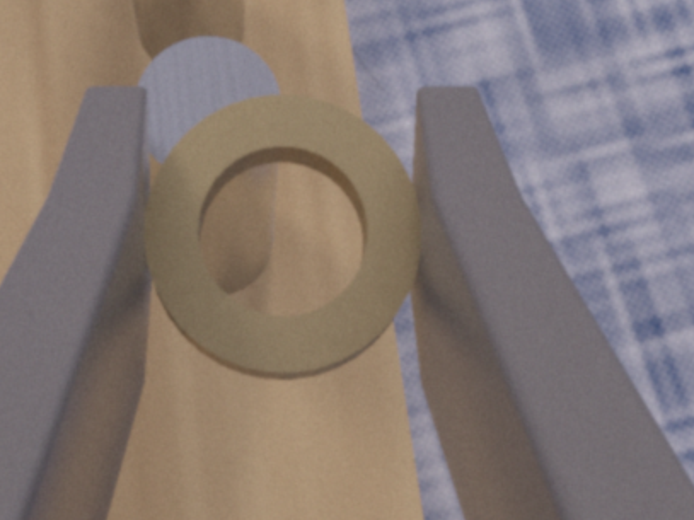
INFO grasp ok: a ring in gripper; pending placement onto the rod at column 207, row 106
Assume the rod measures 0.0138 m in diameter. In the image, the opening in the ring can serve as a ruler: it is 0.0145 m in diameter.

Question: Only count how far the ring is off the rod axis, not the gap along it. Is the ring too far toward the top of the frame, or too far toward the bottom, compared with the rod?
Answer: Too far toward the bottom

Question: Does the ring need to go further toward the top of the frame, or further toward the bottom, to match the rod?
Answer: Further toward the top

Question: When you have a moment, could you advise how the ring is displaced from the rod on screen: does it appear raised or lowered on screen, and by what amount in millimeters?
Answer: Lowered, 13.3 mm

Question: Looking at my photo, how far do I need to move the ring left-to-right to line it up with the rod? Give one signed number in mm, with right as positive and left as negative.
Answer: -6.7 mm

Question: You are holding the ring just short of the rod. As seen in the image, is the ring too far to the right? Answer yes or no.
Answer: Yes

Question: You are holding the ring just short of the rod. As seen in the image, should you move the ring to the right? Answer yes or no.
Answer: No

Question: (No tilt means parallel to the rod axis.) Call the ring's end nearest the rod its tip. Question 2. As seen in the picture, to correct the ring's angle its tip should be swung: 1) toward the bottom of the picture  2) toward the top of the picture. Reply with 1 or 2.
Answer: 1
